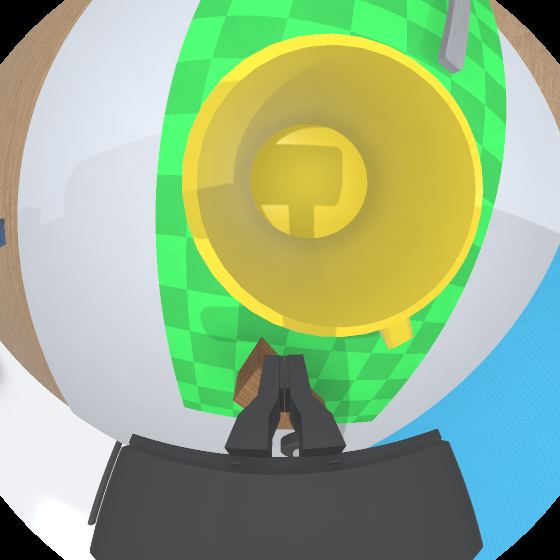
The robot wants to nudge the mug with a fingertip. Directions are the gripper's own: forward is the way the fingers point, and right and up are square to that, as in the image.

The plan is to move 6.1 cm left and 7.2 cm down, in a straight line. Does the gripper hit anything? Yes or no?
No
